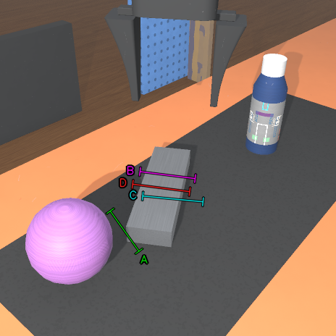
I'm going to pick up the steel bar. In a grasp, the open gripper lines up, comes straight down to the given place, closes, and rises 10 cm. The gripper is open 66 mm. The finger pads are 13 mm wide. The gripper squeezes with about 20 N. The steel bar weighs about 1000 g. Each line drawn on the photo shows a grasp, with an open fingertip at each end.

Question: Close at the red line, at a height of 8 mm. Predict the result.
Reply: It's held firmly, and lifts cleanly.
